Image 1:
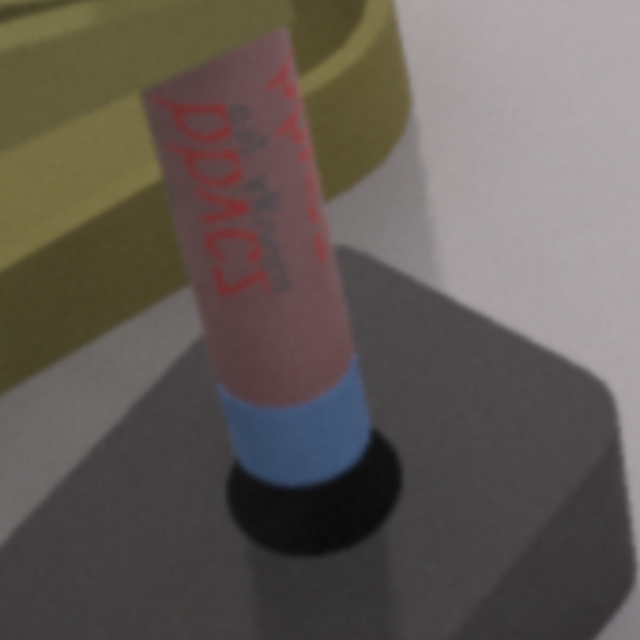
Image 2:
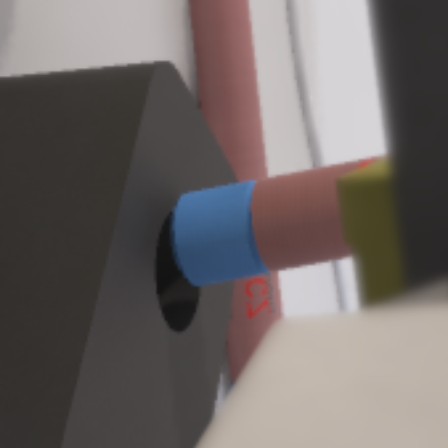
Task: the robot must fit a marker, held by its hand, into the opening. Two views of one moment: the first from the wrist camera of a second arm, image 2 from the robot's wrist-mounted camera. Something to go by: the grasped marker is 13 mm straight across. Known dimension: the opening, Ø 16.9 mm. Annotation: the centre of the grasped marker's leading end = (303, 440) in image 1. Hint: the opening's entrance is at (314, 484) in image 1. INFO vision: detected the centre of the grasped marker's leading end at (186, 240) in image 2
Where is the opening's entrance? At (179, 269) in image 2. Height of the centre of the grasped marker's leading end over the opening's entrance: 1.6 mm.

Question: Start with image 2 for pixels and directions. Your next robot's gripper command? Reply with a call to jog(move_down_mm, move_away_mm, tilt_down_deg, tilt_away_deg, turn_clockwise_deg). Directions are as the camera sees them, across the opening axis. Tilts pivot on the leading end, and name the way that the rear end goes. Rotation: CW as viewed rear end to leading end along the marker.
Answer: jog(4.0, 1.3, 6, 0, 0)
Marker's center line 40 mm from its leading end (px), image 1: (229, 129)
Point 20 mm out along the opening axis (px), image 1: (279, 356)
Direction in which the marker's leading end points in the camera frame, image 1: [0.00, 0.62, 0.79]
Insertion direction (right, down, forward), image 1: [-0.01, 0.54, 0.84]
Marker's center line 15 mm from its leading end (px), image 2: (289, 220)
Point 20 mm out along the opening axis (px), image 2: (318, 258)
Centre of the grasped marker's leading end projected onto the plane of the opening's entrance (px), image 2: (175, 241)
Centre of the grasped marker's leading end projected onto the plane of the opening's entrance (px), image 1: (306, 450)
